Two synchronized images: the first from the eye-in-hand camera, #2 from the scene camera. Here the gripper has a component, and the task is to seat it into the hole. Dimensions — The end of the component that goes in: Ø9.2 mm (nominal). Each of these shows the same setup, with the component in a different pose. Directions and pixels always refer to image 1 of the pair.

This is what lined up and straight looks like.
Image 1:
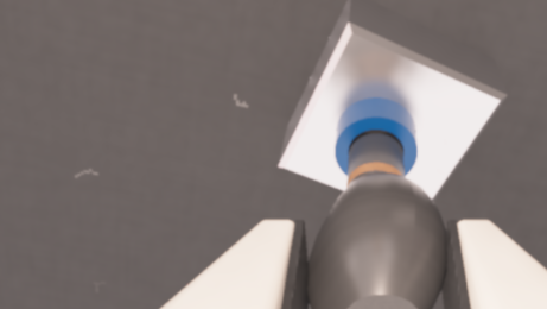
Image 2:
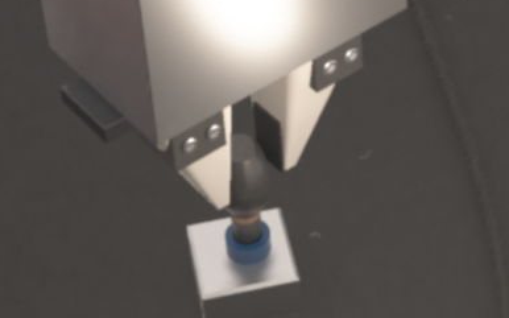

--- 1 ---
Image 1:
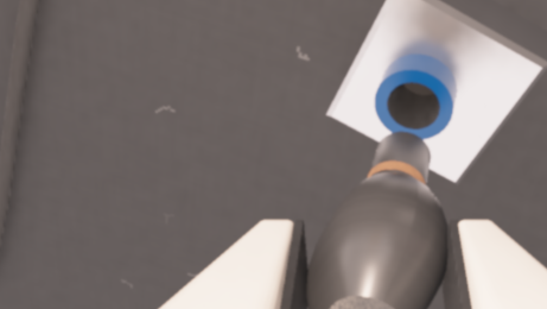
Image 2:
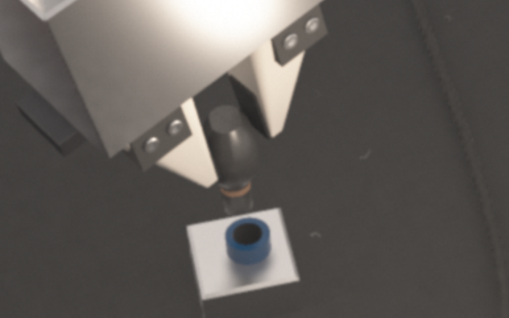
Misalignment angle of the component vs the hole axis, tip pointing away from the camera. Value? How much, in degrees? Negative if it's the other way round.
-1.7
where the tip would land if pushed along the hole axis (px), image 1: (412, 124)
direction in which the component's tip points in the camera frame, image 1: [0.18, -0.59, 0.79]

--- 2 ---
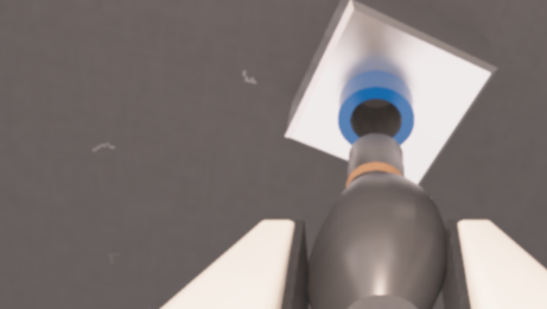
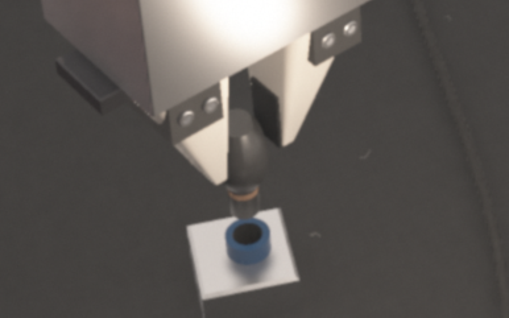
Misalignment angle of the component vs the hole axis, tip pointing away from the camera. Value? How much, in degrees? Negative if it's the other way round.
-0.1
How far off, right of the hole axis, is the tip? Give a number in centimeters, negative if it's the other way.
0.00
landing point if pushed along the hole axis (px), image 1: (376, 121)
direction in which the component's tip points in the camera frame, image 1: [0.00, -0.58, 0.82]

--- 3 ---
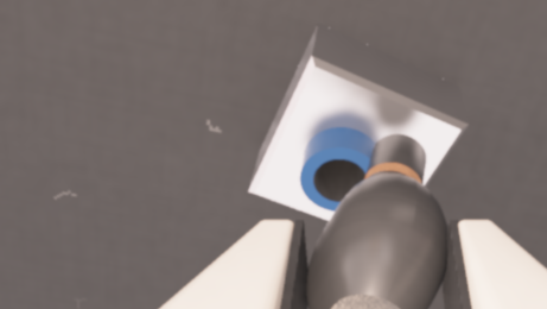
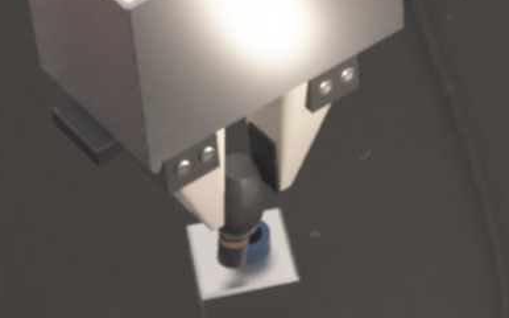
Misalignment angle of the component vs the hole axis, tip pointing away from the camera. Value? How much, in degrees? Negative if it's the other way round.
-0.5
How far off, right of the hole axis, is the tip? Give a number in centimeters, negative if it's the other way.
1.01
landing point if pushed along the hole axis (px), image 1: (399, 152)
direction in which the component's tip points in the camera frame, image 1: [0.15, -0.58, 0.80]
